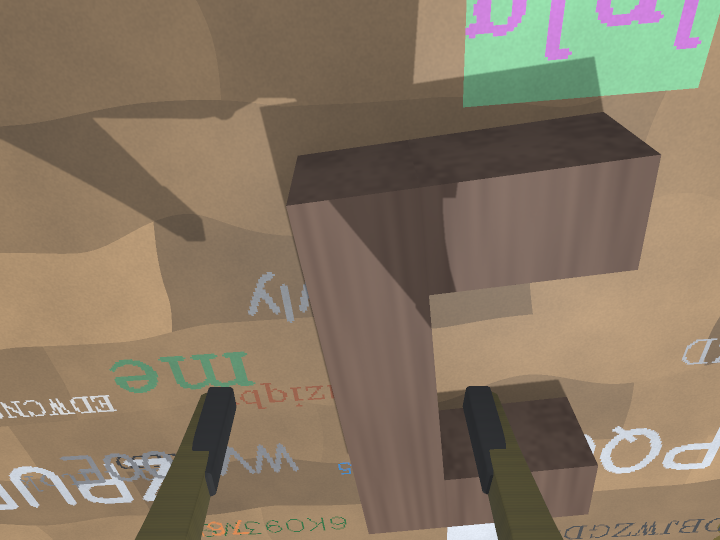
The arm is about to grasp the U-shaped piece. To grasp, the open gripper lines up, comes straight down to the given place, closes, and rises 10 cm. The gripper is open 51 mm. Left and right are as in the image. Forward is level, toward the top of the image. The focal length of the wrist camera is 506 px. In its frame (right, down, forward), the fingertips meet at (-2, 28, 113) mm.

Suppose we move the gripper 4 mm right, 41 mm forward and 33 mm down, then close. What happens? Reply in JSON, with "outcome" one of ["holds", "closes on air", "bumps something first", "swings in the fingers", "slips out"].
{"outcome": "bumps something first"}
